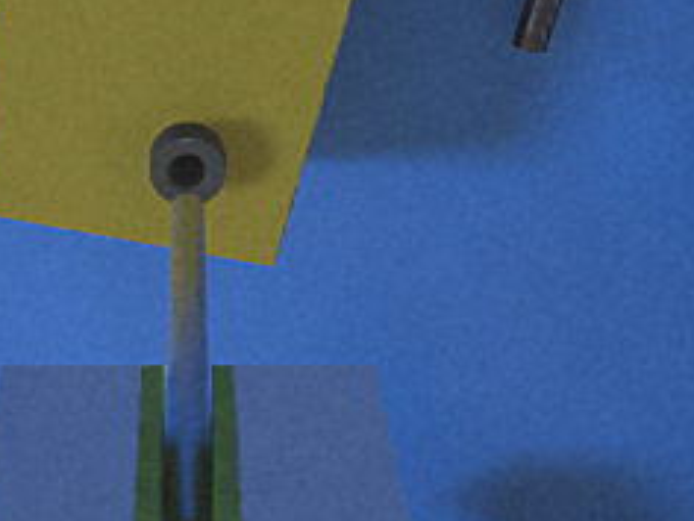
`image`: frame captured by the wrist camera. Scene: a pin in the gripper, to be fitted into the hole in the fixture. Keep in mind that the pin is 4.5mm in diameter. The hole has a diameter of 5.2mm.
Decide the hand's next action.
It's lined up and straight, so guide it straight in.
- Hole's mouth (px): [187, 172]
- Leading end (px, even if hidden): [187, 206]
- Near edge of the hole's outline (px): [187, 155]
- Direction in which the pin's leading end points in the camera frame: [0.00, -0.52, 0.85]
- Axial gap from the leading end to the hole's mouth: 9.7 mm
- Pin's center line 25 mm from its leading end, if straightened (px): [187, 312]
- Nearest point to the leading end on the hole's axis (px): [187, 206]
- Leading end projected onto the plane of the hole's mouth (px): [187, 172]
